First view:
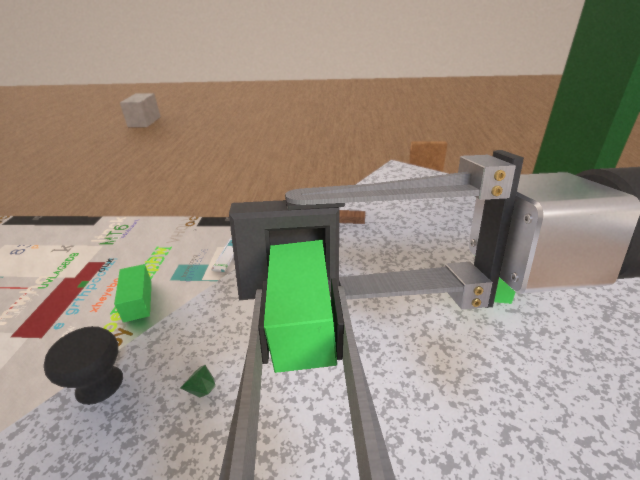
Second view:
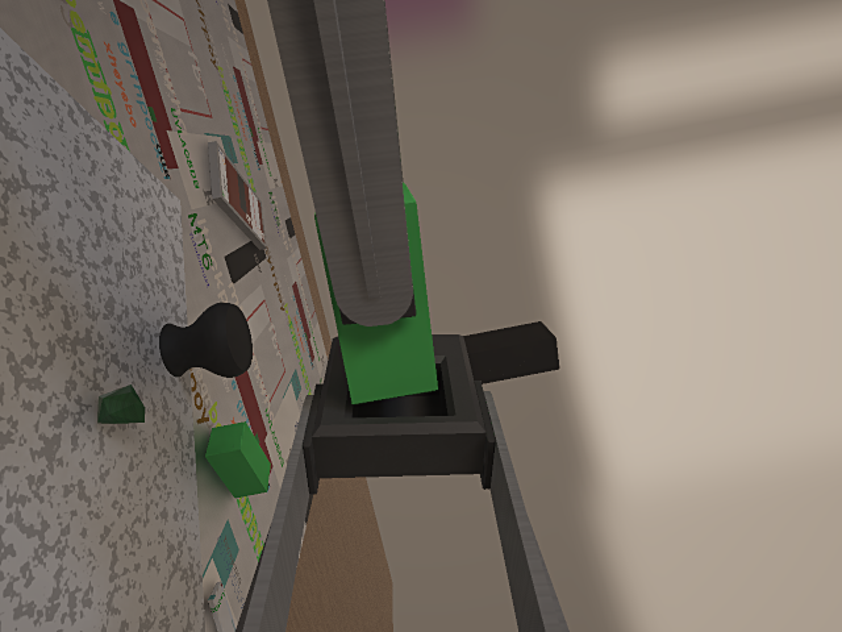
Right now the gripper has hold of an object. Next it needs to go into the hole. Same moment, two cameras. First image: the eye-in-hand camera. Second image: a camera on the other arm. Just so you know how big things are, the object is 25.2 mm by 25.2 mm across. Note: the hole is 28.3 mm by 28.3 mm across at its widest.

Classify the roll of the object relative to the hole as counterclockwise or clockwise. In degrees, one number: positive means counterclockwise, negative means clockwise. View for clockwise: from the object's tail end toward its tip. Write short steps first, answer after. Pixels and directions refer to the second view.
Across its tip, its midline runs from (354, 382) to (429, 370)
Matched to the hole, that would run from (354, 380) to (430, 371)
So it's rolled about 5° counterclockwise
Answer: 5

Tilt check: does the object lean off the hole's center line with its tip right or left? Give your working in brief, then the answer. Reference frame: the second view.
Tip at (392, 376)
10 mm back along its center line: (387, 348)
If it were straight, that would be at (391, 349)
The difference has a component of 3.9 px left
At about 3.29 px/mm, that's 3.9 / 3.29 = 1.2 mm
Its tail end leans asin(1.2 / 10) = 7° that way, so its tip points right
Answer: Right

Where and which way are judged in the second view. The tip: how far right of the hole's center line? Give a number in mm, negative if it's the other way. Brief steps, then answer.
Tip at (392, 376), hole at (399, 383)
Gap along the axis ≈ 3.0 mm
Pushed straight in, it lands at (392, 384)
Its miss has a component of 7.3 px left
Scale that way ≈ 3.17 px/mm
Offset = 7.3 / 3.17 = 2.3 mm
Answer: -2.3

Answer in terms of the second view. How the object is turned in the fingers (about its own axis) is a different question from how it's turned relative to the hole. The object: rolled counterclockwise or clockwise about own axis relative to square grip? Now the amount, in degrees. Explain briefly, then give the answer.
Across its tip, its midline runs from (354, 382) to (429, 370)
Square in the fingers, that would run from (354, 380) to (430, 371)
So it's rolled about 5° counterclockwise
Answer: 5° counterclockwise

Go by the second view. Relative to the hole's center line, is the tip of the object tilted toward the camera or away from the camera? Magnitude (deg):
3° toward

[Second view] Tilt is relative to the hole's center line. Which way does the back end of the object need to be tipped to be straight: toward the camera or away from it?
The back end needs to be tipped toward the camera.
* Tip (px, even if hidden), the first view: (299, 263)
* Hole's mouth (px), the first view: (298, 256)
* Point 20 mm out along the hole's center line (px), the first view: (301, 276)
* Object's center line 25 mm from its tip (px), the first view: (300, 295)
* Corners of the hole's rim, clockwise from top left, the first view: (268, 232), (326, 229), (326, 278), (272, 282)
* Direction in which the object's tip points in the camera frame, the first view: [-0.07, -0.52, 0.85]
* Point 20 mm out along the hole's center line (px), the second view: (398, 328)
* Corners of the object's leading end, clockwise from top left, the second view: (353, 363), (424, 352), (435, 390), (354, 404)
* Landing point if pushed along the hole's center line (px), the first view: (299, 260)

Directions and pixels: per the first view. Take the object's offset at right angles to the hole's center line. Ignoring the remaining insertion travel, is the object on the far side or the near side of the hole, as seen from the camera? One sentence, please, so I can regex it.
It is on the far side.

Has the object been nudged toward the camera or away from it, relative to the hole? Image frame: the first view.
Away from it
